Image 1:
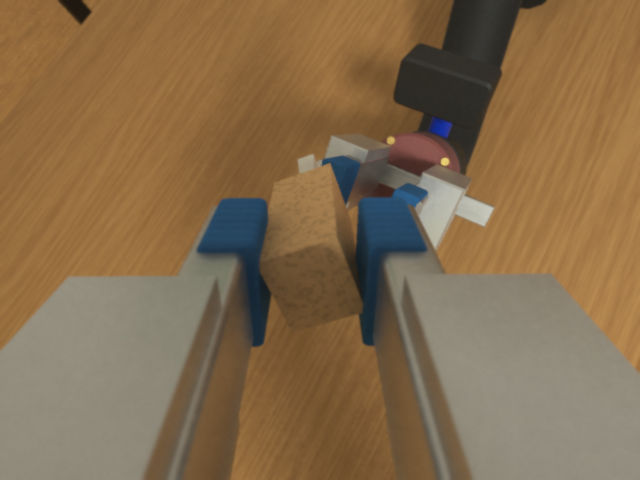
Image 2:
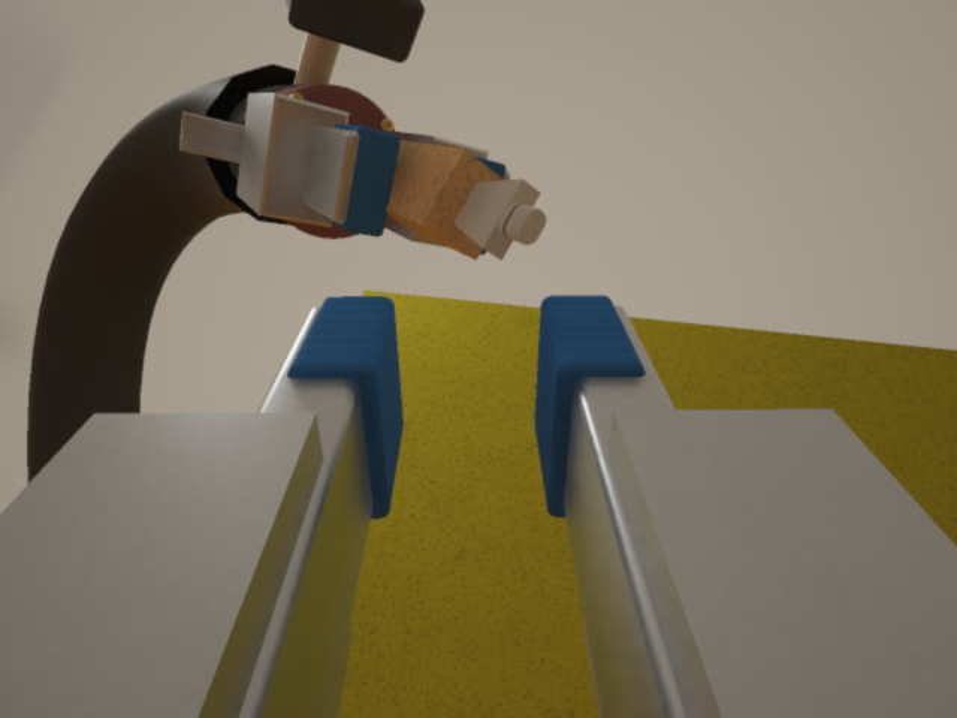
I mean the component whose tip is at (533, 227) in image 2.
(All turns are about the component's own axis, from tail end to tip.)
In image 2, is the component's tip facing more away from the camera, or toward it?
toward
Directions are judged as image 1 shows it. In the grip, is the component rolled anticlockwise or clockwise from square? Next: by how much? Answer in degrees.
anticlockwise, 20°
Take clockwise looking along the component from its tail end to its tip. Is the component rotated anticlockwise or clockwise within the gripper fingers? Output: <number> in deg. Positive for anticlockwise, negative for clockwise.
20
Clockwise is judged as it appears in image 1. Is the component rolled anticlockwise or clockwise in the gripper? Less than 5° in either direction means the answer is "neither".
anticlockwise
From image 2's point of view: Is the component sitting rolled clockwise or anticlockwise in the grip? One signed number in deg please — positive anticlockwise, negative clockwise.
-20
